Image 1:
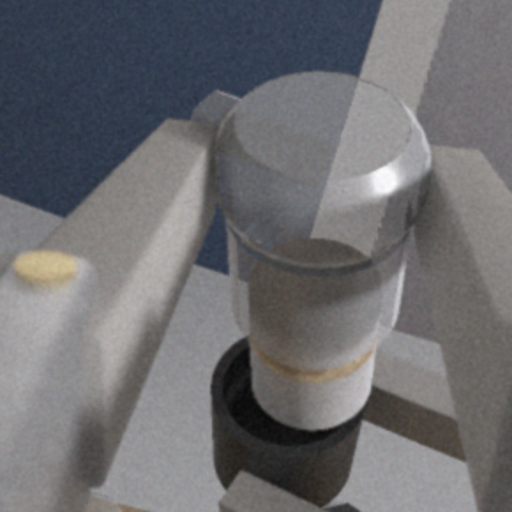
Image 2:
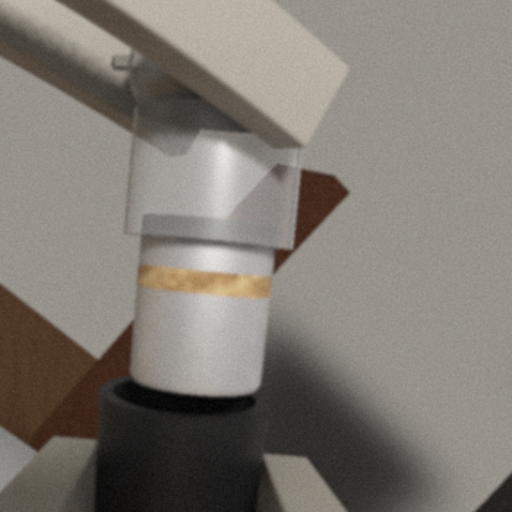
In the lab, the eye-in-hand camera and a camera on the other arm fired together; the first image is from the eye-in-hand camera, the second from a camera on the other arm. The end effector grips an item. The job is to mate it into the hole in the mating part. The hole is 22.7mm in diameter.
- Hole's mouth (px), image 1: [289, 388]
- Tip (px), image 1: [311, 382]
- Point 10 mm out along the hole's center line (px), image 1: [292, 355]
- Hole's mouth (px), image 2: [184, 394]
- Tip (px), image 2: [194, 382]
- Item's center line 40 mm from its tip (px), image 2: [219, 119]
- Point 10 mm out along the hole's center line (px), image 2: [190, 331]
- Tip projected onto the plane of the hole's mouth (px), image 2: [193, 400]
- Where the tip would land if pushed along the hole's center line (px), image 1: [310, 391]
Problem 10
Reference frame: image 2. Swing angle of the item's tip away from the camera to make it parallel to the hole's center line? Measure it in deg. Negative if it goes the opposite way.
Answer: +3
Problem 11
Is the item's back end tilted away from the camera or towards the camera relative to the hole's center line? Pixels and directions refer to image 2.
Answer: Away
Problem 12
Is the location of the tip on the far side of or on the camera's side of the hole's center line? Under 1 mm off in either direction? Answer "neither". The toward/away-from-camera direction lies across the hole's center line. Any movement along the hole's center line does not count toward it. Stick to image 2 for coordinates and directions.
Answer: Camera's side
